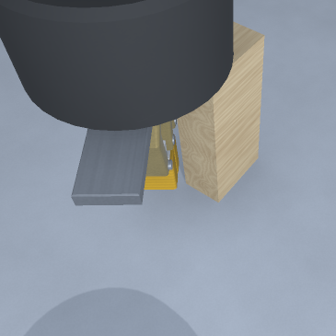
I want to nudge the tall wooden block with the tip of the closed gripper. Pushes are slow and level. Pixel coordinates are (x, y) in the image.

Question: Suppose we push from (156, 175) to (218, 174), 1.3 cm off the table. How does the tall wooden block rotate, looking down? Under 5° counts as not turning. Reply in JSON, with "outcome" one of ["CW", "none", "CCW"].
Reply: {"outcome": "CCW"}
